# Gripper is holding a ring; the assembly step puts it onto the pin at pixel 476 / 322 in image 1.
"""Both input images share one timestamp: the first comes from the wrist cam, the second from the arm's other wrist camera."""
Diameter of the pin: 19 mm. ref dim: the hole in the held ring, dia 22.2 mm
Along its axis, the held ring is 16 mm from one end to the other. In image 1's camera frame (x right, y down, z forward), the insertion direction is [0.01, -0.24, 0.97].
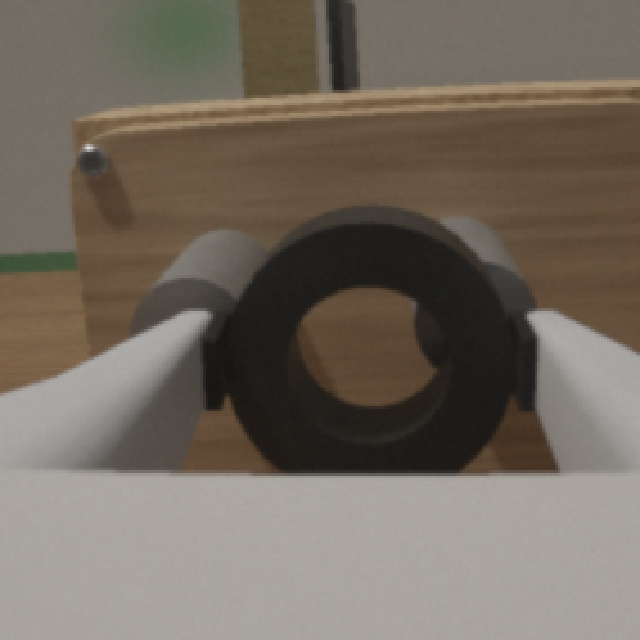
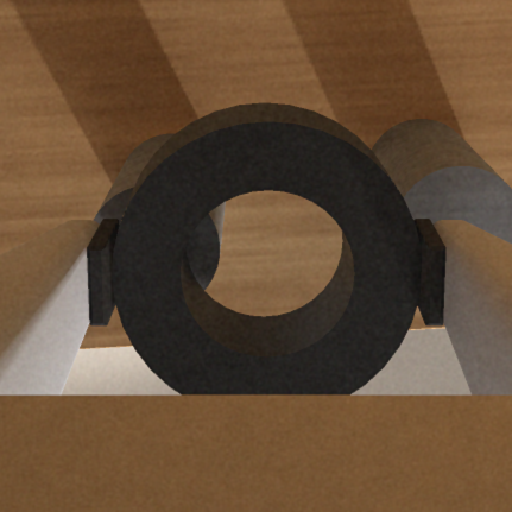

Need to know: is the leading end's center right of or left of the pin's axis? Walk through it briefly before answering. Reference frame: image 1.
Leading end at (372, 336), pin at (476, 322)
Gap along the axis ≈ 1.8 mm
Pushed straight on, it lands at (372, 332)
Its miss has a component of 104.9 px left
Scale that way ≈ 6.62 px/mm
Offset = 104.9 / 6.62 = 15.8 mm
Final answer: Left
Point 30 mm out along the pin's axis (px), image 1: (497, 384)
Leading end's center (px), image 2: (264, 241)
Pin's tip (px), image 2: (153, 249)
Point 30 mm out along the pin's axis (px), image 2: (131, 318)
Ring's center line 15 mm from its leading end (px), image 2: (267, 273)
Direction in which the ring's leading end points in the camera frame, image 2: [-0.03, -0.24, 0.97]
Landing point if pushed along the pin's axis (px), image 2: (264, 238)
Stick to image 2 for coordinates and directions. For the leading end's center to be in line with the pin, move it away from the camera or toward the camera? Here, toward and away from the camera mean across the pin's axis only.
Away
